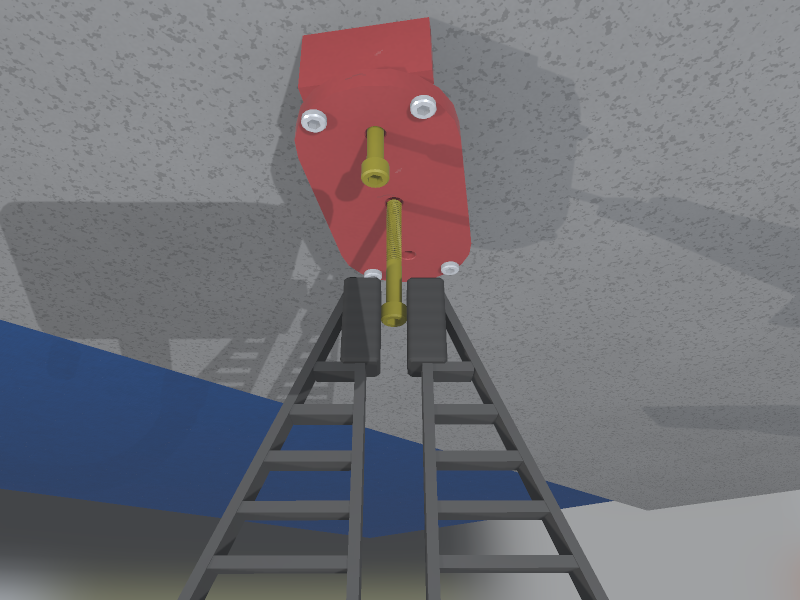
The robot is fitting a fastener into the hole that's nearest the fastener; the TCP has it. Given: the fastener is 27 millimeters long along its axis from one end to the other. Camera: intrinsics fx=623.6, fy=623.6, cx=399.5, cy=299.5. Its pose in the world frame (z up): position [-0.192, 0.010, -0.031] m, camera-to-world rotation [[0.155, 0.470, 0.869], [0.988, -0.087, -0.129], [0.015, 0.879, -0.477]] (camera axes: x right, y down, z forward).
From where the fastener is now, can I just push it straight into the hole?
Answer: Yes. It's lined up and straight, so slide it straight in.

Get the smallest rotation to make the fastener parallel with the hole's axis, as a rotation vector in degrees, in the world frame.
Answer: [0, 1, 0]

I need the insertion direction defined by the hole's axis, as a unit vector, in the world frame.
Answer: [0.00, 0.00, -1.00]
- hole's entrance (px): (394, 203)
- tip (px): (394, 203)
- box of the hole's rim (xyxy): [385, 197, 402, 208]
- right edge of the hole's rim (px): (402, 202)
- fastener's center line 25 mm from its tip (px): (393, 313)
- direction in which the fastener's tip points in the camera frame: [0.00, -0.87, 0.50]

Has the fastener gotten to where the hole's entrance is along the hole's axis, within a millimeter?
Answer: yes
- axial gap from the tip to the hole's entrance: 0.2 mm
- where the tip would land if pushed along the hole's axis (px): (394, 203)
